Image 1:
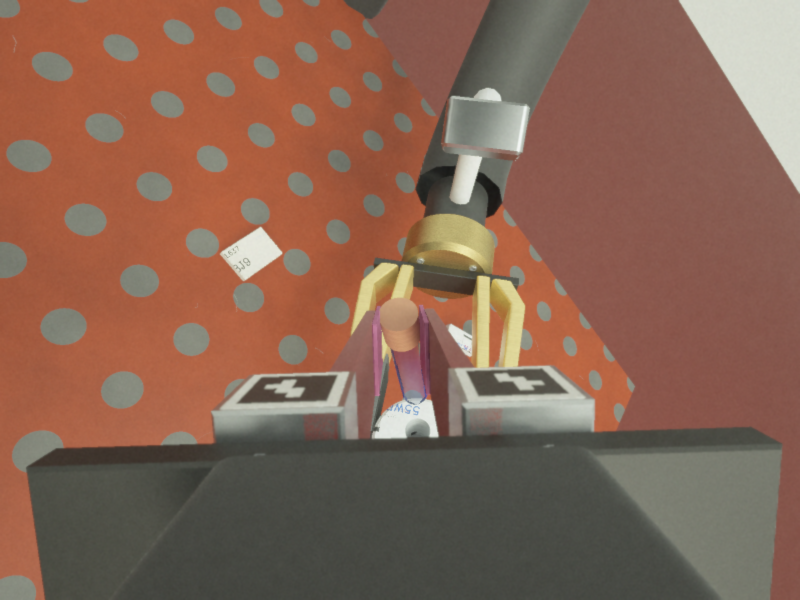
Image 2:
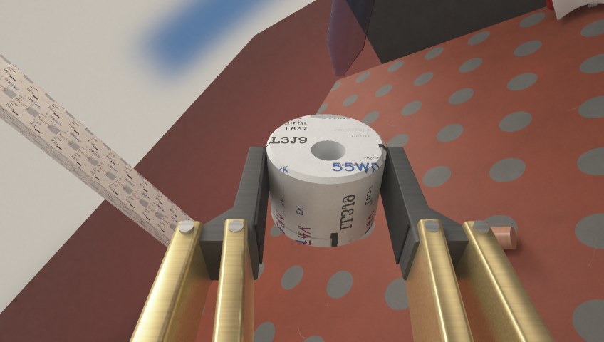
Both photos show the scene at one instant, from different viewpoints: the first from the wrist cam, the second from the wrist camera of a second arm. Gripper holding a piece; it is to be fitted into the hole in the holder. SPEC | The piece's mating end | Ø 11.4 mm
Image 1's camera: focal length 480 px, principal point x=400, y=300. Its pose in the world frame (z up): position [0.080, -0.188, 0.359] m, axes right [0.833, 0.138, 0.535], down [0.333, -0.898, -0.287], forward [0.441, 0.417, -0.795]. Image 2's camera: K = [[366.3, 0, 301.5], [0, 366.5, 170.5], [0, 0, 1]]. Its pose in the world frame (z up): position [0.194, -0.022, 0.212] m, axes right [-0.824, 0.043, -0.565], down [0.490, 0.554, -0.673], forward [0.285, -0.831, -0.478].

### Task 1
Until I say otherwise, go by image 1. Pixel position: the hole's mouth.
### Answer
x=417, y=430
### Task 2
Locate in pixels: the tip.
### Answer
x=416, y=401
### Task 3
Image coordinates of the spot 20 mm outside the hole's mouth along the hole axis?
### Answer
x=418, y=420
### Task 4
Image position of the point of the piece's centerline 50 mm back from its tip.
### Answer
x=406, y=350
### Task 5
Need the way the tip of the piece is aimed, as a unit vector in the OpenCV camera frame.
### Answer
[0.11, 0.57, 0.82]
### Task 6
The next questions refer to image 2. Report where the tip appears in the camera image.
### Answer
x=339, y=74
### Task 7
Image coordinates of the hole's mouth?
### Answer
x=328, y=150
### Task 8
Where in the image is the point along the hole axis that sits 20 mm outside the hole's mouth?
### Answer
x=330, y=103
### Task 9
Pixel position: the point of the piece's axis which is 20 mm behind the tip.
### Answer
x=352, y=9
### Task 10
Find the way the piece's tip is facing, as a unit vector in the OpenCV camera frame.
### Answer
[-0.11, 0.73, 0.67]
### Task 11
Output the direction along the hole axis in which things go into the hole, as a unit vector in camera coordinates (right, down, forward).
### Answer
[0.00, 0.78, 0.62]
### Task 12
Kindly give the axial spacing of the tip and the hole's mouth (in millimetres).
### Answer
33 mm
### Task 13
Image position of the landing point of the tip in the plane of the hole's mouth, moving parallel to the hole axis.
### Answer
x=333, y=157
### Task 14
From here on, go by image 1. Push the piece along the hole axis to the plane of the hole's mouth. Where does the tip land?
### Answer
x=416, y=421
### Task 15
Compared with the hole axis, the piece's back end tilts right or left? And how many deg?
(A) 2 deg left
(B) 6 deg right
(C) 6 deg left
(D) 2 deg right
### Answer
C
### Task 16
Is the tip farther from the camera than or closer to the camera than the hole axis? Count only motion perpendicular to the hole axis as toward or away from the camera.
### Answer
Farther
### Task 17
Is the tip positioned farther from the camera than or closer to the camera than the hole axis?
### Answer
Farther
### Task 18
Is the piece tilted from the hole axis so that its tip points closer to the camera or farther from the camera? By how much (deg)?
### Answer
Closer, 5 deg
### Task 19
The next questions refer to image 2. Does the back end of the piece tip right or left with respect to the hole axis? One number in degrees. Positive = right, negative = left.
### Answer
7
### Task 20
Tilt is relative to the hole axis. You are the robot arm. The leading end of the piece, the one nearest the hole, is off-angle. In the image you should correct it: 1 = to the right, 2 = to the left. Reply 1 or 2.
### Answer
1
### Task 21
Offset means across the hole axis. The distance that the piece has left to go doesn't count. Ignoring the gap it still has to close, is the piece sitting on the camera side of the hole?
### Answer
Yes
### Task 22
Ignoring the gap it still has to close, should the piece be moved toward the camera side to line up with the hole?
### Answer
No
